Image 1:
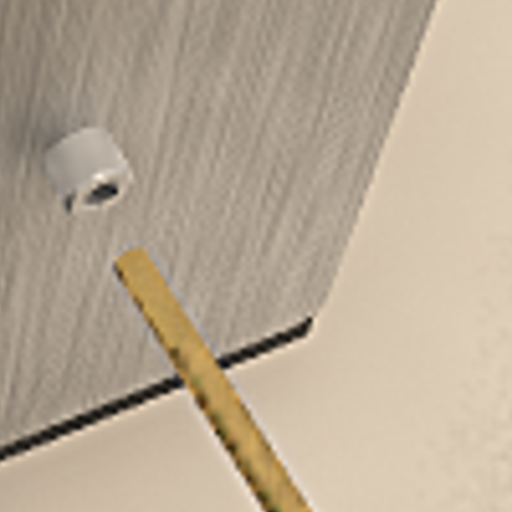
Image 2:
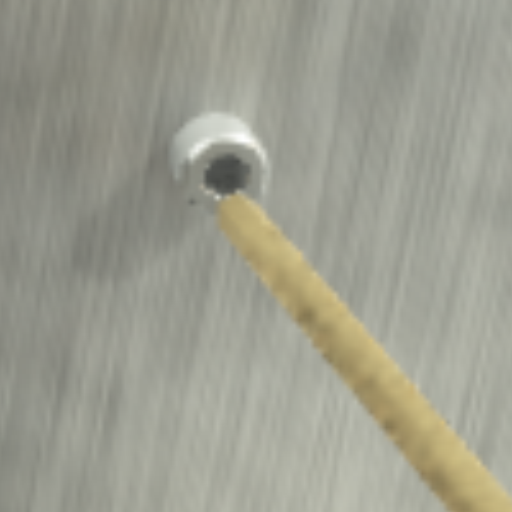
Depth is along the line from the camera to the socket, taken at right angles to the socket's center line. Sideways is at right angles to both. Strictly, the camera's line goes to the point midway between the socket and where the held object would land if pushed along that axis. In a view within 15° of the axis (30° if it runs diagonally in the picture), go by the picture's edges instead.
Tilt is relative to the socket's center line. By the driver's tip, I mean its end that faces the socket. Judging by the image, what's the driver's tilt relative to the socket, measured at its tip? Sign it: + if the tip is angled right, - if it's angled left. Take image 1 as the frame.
-2°
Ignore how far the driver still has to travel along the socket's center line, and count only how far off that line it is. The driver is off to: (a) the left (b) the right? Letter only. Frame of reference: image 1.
a
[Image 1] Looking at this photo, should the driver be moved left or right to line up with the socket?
It should be moved right.
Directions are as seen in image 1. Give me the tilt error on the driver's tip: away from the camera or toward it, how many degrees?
Away from the camera, 5°
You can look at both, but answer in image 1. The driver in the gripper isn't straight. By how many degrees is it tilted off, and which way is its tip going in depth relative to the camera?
5°, tip away from the camera
